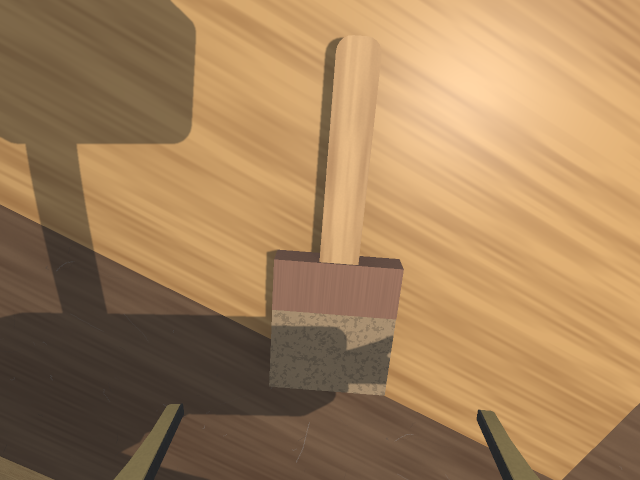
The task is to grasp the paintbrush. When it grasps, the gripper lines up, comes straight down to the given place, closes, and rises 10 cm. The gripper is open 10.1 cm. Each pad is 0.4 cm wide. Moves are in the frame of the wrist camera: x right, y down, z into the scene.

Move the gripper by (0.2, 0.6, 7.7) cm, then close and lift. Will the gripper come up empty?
No
